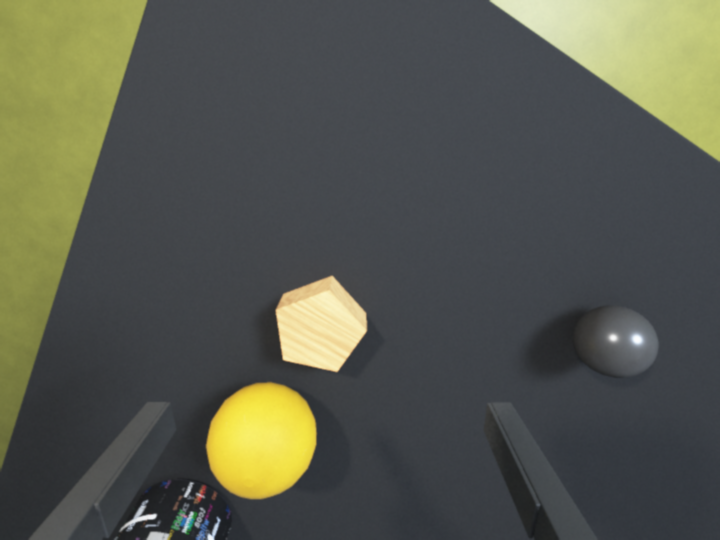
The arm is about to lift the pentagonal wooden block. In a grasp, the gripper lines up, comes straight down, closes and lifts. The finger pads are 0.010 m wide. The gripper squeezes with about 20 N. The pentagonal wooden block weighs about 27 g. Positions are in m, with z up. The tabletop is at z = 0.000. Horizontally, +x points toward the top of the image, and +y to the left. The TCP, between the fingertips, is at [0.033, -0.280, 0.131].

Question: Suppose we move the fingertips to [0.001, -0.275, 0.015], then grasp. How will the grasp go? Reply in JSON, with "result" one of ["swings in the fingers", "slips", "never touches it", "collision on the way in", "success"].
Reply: {"result": "success"}

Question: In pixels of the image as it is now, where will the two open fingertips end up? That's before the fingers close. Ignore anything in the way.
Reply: [263, 326] and [412, 326]

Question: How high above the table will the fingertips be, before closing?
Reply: 0.015 m

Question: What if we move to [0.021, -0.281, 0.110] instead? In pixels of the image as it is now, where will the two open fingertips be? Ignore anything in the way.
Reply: [209, 402] and [465, 402]

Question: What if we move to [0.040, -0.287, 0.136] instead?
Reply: [187, 408] and [517, 409]

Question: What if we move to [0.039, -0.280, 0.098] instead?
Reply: [212, 343] and [458, 343]

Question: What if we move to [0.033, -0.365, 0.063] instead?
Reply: [424, 313] and [622, 314]

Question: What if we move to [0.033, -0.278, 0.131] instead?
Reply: [169, 416] and [481, 416]

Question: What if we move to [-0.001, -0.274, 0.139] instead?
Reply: [162, 523] and [462, 524]

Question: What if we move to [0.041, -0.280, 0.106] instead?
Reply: [203, 347] and [465, 348]
